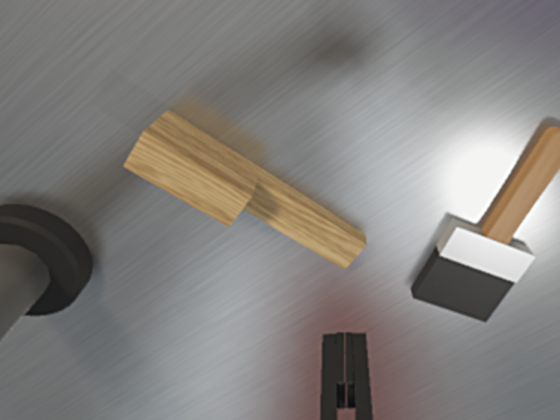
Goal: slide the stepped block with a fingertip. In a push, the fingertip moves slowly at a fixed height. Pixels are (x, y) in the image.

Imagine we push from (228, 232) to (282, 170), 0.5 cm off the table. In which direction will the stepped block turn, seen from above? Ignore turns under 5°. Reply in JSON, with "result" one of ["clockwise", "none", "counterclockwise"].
{"result": "counterclockwise"}
